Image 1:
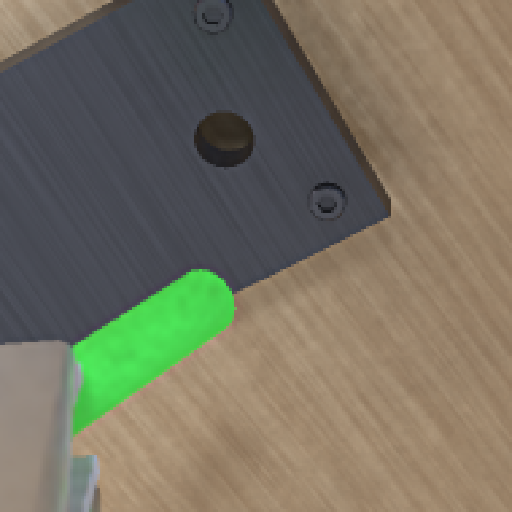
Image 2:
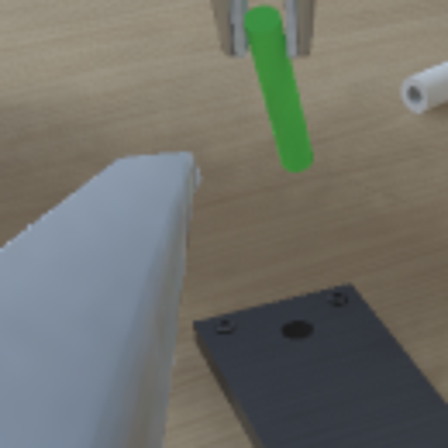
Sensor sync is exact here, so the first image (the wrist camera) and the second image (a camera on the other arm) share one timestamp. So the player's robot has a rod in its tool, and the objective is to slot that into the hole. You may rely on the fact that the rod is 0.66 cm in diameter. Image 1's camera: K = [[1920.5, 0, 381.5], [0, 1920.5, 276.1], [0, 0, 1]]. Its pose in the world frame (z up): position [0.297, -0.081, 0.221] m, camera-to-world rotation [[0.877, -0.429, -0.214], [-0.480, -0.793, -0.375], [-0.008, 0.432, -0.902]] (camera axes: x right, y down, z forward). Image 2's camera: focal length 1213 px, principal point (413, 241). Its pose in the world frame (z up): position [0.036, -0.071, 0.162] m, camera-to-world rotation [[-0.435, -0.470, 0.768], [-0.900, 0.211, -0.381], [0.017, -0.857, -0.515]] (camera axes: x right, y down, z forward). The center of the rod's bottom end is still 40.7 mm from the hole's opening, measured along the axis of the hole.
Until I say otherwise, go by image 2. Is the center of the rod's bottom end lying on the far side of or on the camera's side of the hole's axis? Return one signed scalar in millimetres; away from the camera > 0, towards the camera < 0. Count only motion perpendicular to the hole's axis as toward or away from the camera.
1.3

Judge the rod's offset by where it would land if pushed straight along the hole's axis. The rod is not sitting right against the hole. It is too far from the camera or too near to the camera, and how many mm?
Too far from the camera, by 1.3 mm.

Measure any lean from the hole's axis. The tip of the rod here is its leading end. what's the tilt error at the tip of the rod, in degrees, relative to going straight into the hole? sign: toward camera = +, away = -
-24°

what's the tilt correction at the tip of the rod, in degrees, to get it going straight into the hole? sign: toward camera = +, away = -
+24°

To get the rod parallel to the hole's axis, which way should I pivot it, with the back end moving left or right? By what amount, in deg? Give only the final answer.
Right, 8°

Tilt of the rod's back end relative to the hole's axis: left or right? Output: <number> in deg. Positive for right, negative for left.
-8
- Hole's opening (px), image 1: (224, 139)
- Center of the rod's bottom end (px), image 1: (205, 301)
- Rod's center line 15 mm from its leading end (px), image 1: (124, 356)
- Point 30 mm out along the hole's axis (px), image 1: (200, 246)
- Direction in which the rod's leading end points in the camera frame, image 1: [0.42, -0.32, 0.85]
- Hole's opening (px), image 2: (297, 330)
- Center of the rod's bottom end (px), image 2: (297, 159)
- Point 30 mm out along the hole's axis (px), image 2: (292, 209)
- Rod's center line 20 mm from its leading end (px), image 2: (280, 92)
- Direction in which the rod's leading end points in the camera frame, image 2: [0.08, 0.57, 0.82]
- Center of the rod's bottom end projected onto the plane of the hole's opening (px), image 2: (303, 326)
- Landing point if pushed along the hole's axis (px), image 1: (237, 148)
